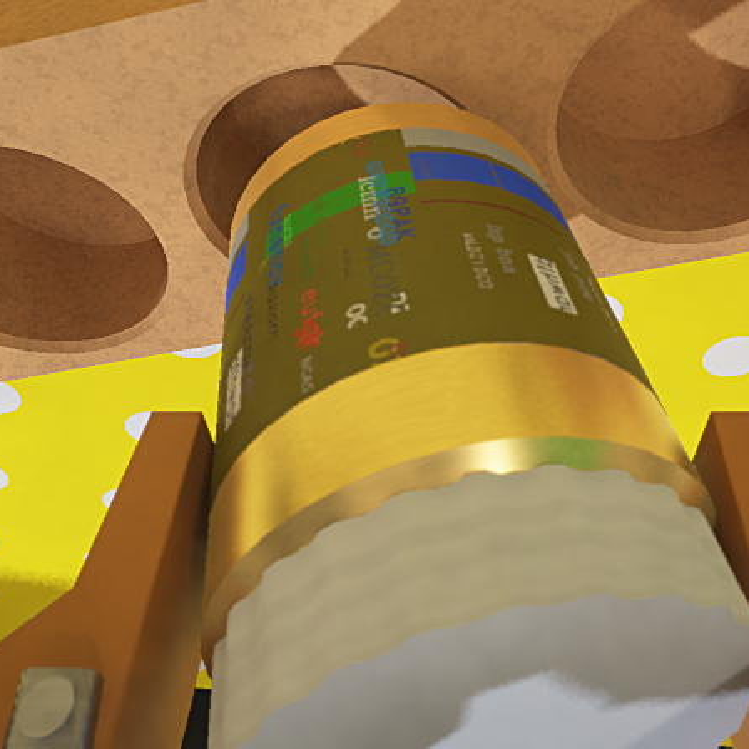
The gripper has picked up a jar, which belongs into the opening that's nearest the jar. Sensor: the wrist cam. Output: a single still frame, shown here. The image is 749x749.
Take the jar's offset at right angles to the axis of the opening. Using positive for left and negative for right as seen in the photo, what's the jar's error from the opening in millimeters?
-9.7 mm

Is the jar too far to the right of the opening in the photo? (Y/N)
Y

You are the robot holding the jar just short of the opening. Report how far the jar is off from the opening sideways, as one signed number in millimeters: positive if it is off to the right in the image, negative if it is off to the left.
+9.7 mm

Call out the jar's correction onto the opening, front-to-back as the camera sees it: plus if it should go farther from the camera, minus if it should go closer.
+3.1 mm

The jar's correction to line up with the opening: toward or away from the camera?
Away

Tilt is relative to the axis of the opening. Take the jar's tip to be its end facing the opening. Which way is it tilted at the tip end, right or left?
left

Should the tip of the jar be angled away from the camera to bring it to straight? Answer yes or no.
no
